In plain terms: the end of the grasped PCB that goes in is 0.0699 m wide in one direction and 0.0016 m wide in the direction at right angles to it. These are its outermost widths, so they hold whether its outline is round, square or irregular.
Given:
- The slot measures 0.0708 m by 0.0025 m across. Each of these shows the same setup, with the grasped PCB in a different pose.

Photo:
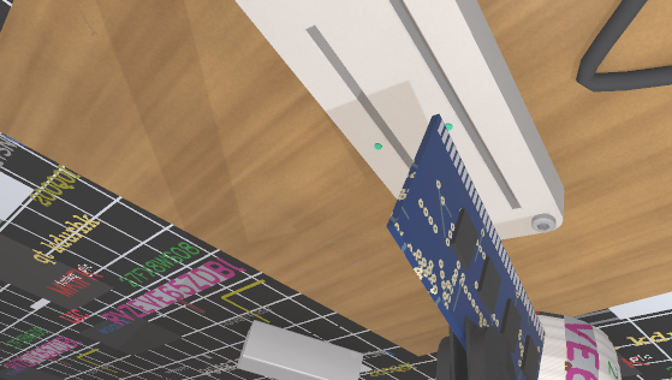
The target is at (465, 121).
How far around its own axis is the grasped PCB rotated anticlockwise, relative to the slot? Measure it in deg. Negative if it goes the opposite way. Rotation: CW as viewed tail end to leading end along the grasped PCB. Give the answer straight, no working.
0
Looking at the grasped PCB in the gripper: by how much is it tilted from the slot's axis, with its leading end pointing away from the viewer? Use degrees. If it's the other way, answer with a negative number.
9
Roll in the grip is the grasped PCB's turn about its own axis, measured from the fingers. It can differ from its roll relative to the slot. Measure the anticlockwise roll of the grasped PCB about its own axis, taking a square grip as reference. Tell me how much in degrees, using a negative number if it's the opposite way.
-2
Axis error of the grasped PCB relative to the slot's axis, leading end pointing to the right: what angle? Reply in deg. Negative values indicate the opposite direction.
6
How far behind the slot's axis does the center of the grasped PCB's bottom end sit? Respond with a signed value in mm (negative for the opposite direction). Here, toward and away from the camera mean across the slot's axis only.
11
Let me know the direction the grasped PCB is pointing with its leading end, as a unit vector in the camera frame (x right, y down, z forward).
[0.26, -0.75, 0.60]

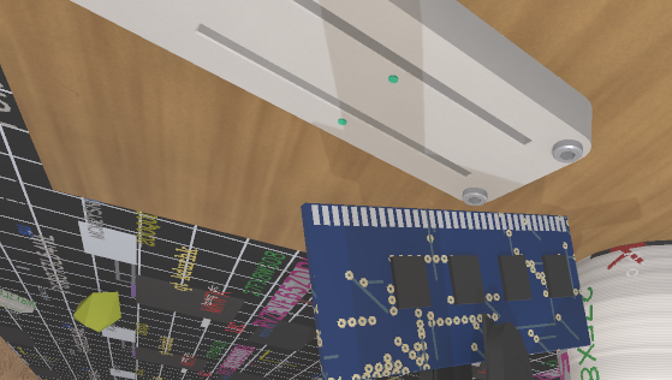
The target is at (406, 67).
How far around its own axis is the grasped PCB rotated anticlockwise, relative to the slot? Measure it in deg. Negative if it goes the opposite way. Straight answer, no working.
2
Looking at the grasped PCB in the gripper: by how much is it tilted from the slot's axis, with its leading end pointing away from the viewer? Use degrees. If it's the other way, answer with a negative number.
-13
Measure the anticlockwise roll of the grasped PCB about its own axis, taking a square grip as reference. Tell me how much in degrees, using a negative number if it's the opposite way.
29
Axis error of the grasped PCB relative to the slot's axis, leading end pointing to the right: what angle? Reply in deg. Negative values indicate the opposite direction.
-15
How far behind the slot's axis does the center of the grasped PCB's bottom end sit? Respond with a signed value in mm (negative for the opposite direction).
15
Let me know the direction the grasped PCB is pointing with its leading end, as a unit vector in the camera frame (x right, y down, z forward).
[-0.14, -0.98, 0.13]

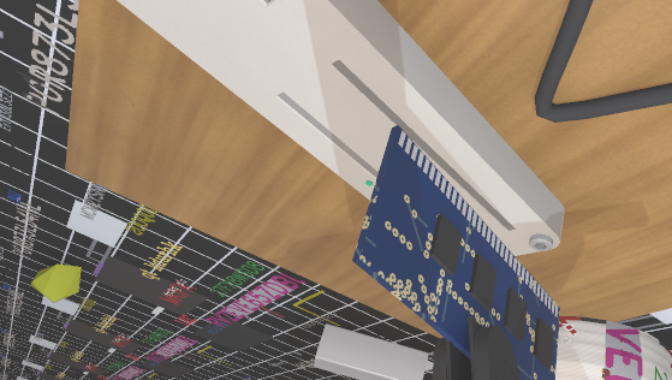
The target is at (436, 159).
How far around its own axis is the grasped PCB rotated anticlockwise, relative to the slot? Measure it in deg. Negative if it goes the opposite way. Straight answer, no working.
-3
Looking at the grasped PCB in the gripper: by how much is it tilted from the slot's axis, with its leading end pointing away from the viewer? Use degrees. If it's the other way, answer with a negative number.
7
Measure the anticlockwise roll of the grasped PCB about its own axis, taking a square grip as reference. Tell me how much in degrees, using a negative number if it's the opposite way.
8
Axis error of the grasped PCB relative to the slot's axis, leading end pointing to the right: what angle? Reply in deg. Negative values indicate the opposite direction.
-2
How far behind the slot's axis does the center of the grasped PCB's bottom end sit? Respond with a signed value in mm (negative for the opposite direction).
-6
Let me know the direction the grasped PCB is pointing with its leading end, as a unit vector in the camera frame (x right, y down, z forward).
[0.19, -0.84, 0.51]

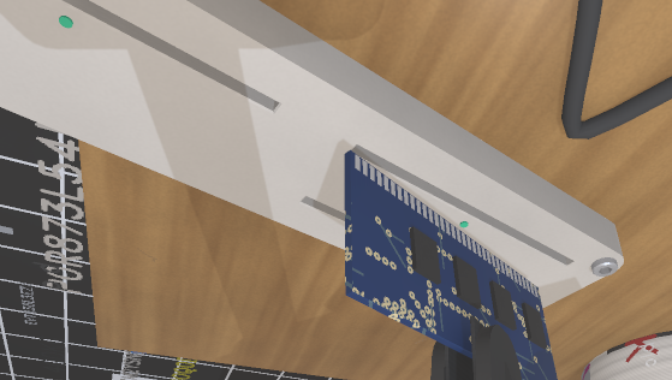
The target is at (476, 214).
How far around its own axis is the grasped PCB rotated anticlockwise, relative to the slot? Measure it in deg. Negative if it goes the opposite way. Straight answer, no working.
-11
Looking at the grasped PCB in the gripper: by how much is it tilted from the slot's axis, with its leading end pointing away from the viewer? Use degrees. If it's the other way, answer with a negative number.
0
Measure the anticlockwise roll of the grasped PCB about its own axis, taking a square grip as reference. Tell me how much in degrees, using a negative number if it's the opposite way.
12
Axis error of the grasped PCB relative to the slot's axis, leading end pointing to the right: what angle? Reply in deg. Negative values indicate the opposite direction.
-2
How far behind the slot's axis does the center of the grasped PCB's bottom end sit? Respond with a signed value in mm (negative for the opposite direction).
-4
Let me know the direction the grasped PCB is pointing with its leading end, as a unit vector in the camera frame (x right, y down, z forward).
[-0.06, -0.85, 0.53]

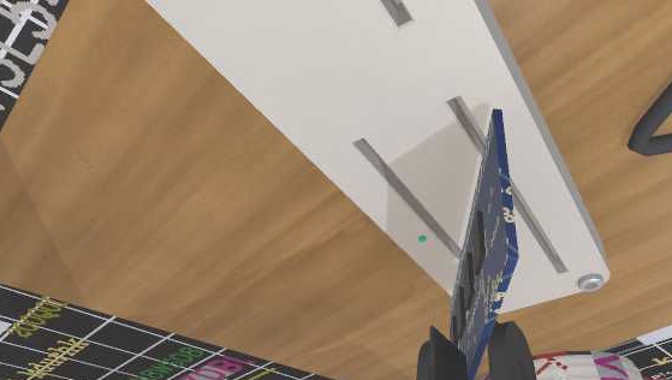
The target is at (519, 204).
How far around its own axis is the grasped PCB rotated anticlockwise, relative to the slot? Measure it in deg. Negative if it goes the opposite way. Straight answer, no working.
-31
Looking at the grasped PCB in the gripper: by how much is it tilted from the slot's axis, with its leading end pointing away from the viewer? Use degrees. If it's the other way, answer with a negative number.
2
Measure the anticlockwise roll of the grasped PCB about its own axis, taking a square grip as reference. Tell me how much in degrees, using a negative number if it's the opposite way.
-31
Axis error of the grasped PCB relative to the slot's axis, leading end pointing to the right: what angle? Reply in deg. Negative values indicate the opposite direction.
2
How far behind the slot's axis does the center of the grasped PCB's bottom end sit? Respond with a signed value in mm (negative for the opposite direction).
1
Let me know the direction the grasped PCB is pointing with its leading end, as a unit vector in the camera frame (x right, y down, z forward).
[0.00, -0.86, 0.52]

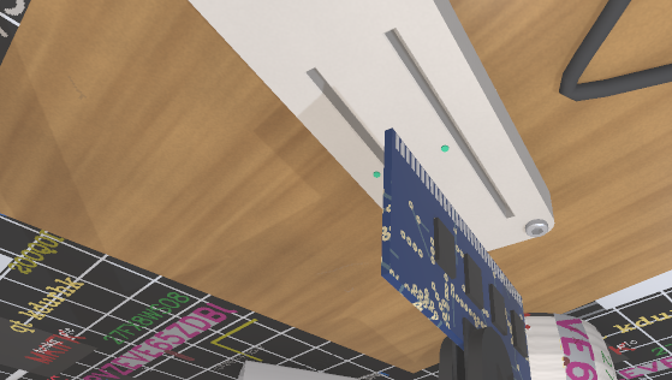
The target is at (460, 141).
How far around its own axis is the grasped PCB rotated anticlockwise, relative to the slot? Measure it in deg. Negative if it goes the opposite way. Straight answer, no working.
0
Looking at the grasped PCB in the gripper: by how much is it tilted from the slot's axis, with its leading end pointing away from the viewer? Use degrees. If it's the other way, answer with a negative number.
0
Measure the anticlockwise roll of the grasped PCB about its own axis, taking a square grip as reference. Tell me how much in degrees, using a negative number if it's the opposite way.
0
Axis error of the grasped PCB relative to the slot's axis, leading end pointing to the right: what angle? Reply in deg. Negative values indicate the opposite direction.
0
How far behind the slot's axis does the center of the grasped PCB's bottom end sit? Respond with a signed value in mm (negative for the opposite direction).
0
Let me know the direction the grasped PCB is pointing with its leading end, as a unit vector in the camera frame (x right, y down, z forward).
[0.00, -0.86, 0.52]

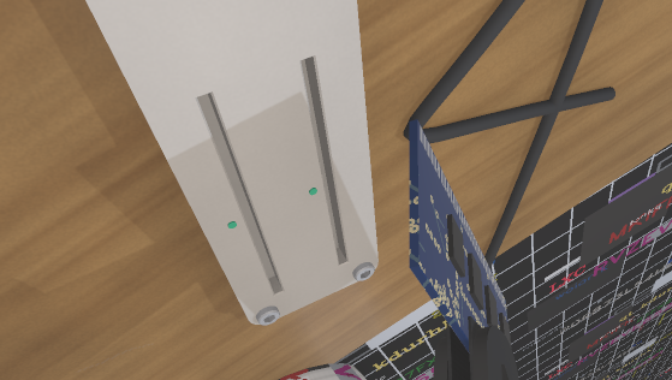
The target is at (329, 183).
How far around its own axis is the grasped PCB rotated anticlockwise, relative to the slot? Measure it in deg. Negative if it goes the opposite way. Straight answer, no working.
21
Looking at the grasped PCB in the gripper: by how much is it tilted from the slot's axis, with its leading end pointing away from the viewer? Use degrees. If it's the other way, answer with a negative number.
11
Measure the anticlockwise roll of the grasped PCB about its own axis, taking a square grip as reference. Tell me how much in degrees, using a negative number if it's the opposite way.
-8
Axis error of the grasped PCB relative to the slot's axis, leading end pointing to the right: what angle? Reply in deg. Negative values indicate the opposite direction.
27
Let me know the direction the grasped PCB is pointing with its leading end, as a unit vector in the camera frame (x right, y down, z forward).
[0.00, -0.86, 0.52]

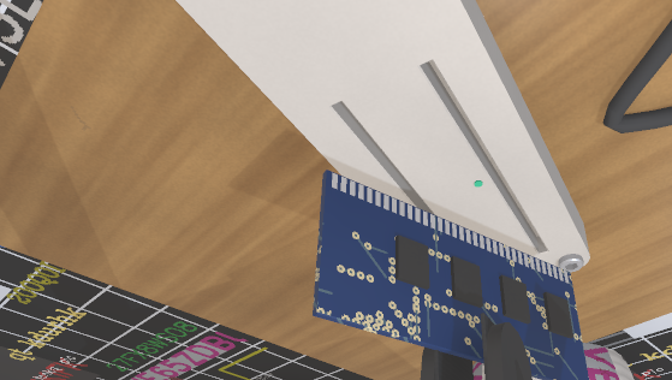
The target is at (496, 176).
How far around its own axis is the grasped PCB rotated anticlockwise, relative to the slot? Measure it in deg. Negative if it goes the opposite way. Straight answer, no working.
26
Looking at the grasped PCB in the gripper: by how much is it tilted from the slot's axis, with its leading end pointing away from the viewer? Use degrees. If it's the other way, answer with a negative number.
-2
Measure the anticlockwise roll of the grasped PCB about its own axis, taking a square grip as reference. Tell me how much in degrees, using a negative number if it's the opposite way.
26
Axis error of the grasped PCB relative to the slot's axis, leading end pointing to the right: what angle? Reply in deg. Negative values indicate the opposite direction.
-1
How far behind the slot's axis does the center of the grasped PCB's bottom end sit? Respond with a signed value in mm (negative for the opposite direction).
3
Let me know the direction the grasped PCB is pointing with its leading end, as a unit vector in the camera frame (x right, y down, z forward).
[-0.01, -0.87, 0.49]
